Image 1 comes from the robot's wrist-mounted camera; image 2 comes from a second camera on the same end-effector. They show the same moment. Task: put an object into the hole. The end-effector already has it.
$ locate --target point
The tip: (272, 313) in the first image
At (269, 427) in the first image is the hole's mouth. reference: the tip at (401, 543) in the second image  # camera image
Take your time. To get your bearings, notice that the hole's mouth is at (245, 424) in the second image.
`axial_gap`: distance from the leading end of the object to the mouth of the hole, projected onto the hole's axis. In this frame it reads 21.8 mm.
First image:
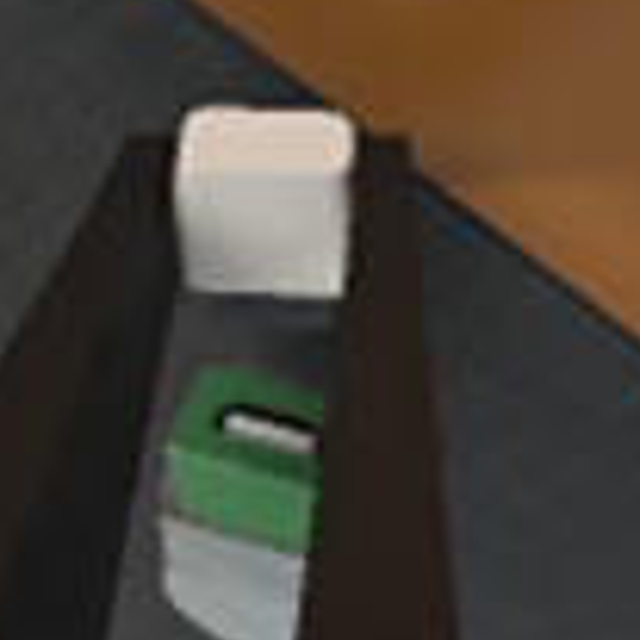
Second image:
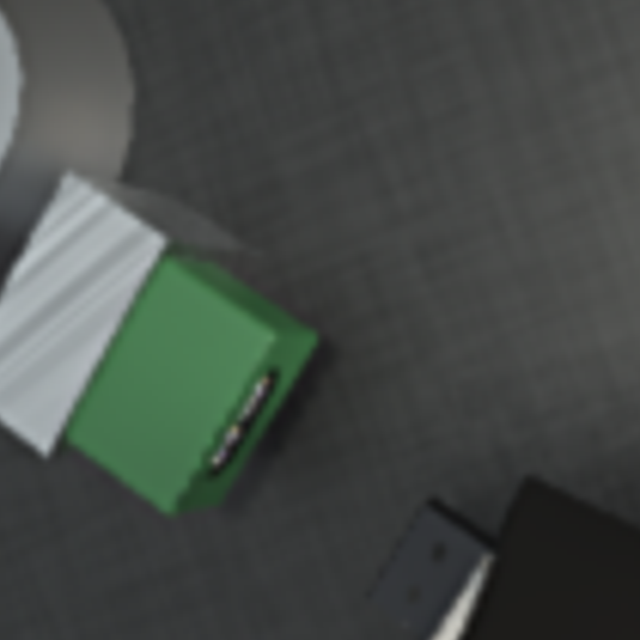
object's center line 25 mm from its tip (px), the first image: (266, 154)
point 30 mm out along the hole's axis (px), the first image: (250, 277)
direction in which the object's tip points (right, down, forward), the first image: [-0.05, 0.73, 0.69]
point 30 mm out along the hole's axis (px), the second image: (464, 578)
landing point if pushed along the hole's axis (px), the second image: (246, 433)
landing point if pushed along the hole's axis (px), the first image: (284, 418)
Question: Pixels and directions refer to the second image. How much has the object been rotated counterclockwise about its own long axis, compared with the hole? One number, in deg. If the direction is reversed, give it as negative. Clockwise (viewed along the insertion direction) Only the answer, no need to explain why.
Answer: 17
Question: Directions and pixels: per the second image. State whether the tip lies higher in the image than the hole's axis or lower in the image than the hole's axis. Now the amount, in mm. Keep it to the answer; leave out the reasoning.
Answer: lower, 0.8 mm
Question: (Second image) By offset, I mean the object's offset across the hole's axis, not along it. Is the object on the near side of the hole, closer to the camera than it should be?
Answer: No
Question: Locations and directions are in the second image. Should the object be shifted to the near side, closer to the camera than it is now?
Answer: Yes
